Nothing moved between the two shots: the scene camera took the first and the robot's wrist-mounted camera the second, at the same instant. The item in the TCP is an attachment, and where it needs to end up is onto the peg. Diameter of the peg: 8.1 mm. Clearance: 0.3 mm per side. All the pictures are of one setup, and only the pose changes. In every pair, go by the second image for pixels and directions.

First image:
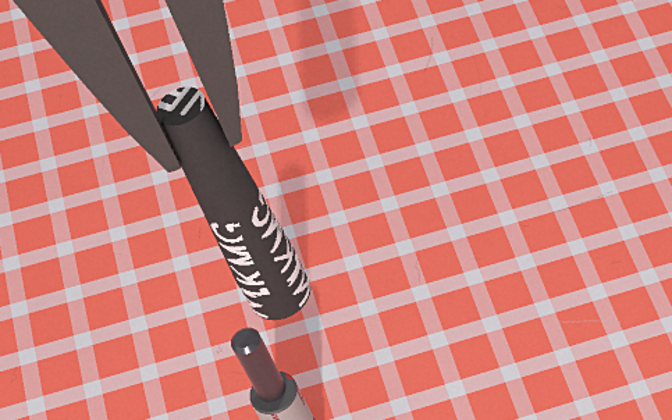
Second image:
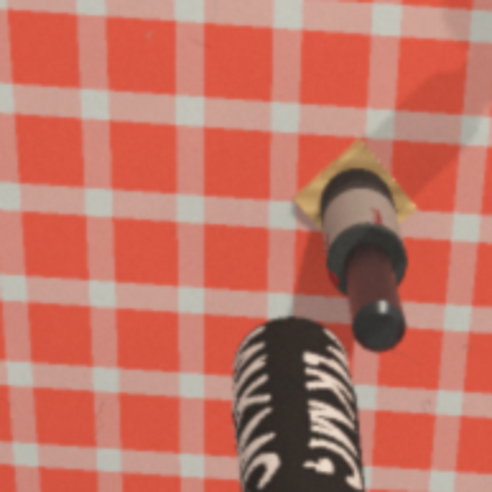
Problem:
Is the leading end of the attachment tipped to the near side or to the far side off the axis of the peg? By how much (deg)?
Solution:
2° to the near side
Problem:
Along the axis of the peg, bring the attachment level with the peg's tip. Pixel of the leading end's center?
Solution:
x=290, y=340
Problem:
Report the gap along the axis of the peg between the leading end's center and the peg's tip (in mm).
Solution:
10.7

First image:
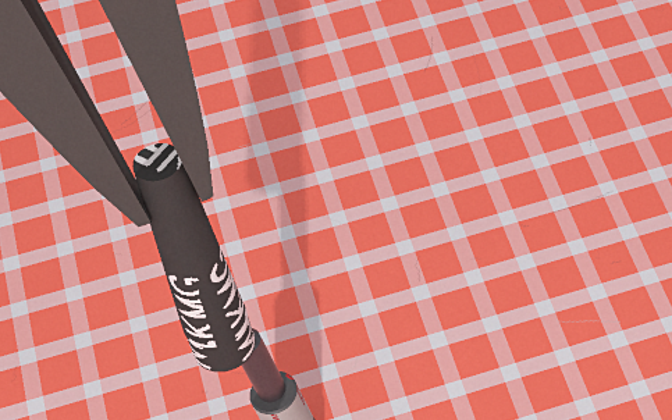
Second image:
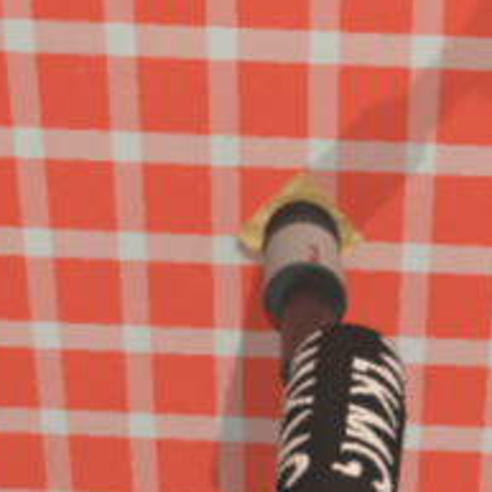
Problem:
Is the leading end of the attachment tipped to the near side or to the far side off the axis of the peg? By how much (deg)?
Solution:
0°
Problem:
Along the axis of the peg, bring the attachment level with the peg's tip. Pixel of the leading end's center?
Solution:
x=347, y=373
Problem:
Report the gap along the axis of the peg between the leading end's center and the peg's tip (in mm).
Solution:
0.9

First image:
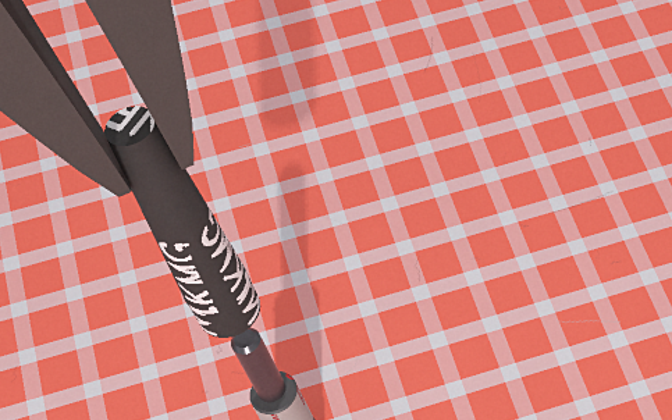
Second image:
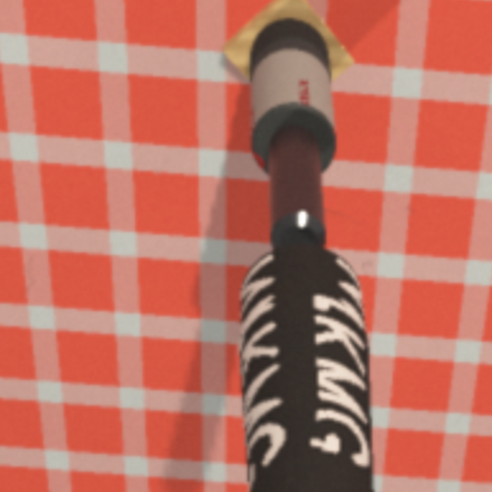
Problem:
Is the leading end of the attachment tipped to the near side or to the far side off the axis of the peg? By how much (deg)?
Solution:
0°
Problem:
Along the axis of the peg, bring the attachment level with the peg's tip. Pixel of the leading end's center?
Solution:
x=298, y=242
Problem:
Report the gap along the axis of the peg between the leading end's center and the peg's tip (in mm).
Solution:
13.9

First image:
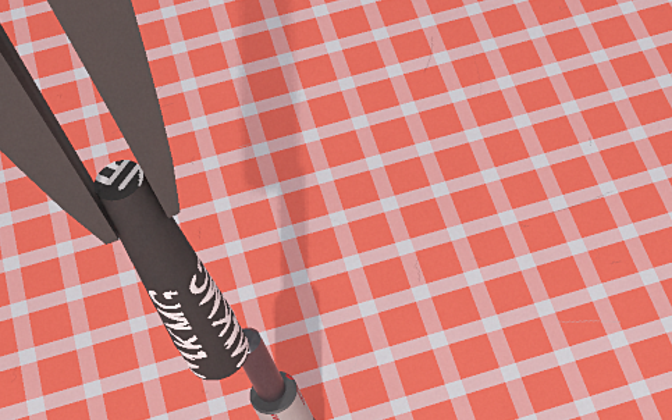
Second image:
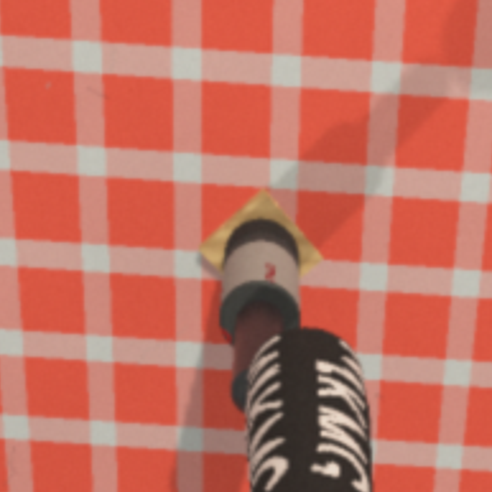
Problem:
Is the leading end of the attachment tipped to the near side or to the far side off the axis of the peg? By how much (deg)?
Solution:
0°
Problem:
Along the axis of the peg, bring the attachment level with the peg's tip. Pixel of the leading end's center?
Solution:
x=305, y=368
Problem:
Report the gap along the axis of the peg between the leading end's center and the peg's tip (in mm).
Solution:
4.4

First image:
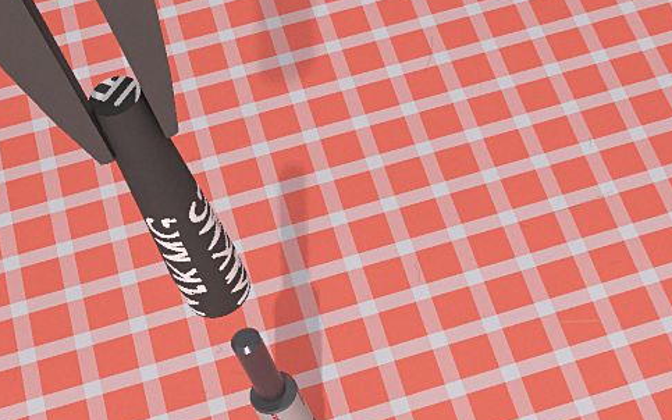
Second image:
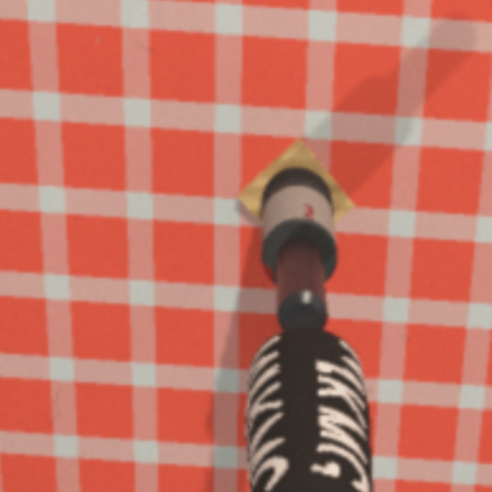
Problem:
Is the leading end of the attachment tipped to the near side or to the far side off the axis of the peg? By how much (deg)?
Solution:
0°
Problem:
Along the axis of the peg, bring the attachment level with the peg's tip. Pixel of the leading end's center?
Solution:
x=302, y=318
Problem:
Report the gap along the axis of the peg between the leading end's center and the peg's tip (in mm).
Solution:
23.5
